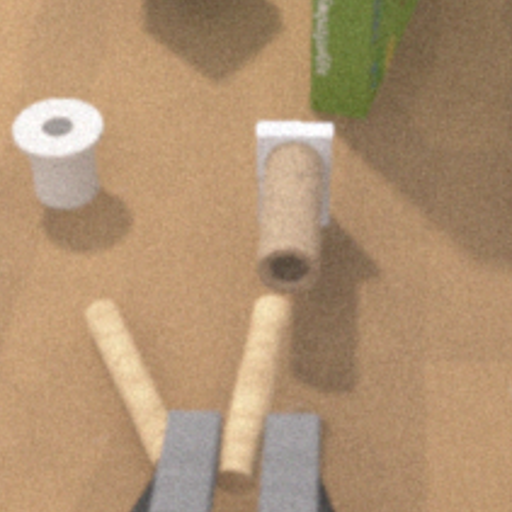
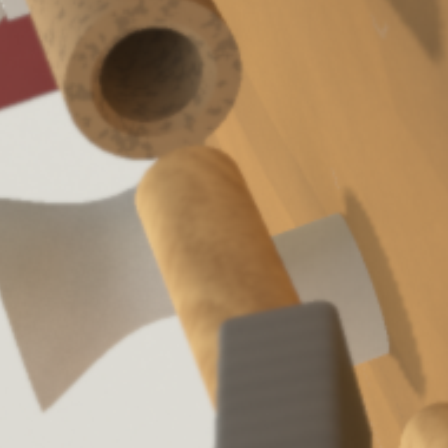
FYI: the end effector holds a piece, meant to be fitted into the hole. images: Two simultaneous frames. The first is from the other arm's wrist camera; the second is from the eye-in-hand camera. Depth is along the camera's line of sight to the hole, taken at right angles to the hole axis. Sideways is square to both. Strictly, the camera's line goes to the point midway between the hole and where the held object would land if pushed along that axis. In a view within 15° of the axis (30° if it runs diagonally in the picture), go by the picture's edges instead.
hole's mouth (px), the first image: [288, 271]
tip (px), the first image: [273, 309]
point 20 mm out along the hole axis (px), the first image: [285, 334]
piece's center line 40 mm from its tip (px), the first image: [242, 446]
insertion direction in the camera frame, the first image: [0.06, -0.79, 0.61]
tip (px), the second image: [189, 191]
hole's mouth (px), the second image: [153, 79]
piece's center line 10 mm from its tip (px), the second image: [223, 272]
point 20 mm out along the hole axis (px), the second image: [211, 200]
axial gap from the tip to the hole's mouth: 13.0 mm
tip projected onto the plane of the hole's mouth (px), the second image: [153, 114]
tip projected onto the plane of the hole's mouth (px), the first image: [275, 268]

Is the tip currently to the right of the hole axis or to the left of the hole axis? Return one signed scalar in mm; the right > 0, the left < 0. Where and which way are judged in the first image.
-3.0

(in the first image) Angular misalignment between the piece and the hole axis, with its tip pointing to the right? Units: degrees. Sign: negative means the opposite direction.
7

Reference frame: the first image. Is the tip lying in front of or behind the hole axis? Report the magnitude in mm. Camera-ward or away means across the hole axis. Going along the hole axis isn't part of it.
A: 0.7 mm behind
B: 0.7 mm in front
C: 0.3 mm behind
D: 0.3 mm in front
B

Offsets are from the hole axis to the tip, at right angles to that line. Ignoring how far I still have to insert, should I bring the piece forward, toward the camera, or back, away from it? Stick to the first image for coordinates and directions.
I should bring it back.

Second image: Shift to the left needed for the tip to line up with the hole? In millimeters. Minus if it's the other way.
-1.2
